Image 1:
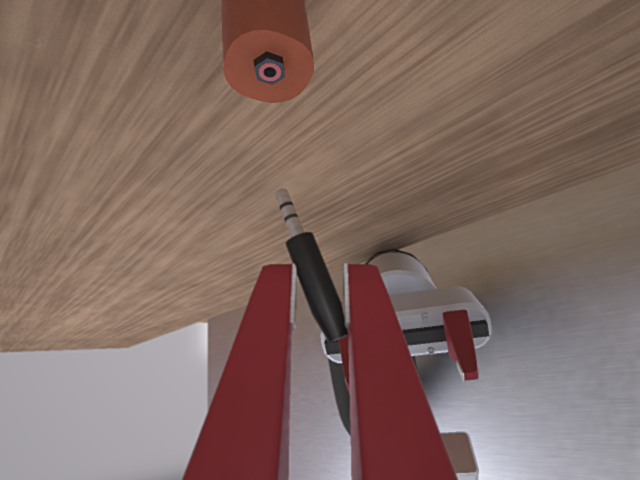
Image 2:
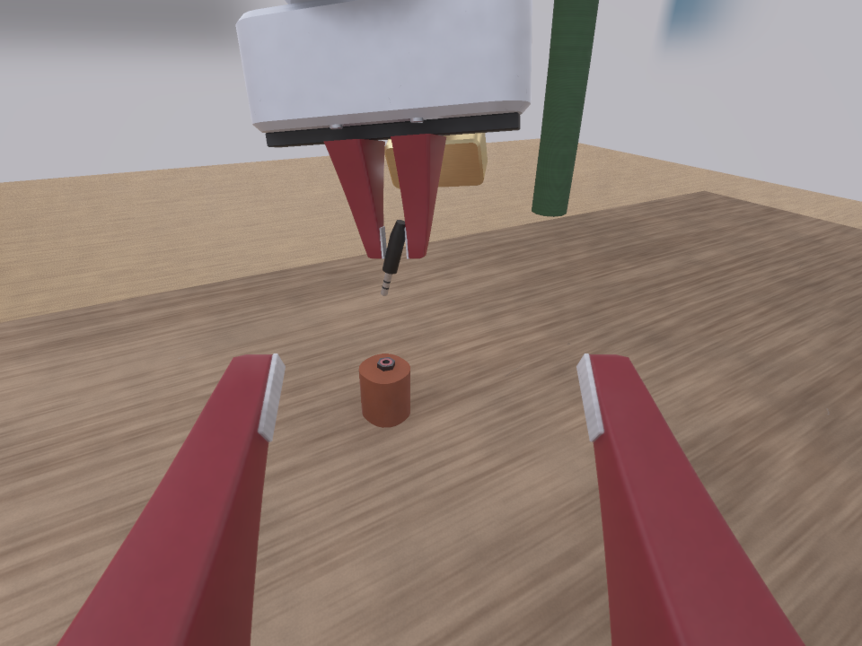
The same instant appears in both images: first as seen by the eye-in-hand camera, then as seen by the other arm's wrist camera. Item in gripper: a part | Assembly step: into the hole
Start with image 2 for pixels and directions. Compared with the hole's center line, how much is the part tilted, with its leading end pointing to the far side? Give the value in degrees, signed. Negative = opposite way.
6

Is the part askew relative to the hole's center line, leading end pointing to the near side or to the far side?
far side

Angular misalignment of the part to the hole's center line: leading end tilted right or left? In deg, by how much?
13° left

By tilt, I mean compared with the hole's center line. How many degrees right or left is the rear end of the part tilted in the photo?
13° right.
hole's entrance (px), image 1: [269, 72]
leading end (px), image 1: [280, 191]
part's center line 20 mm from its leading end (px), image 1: [308, 261]
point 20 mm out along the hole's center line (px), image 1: [274, 127]
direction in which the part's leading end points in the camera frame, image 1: [-0.36, -0.88, 0.32]
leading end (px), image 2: [383, 294]
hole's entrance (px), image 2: [386, 361]
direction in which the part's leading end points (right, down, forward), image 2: [-0.26, 0.79, 0.55]
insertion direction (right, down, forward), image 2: [-0.02, 0.86, 0.50]
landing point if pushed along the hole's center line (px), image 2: [386, 361]
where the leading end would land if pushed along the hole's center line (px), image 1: [270, 72]
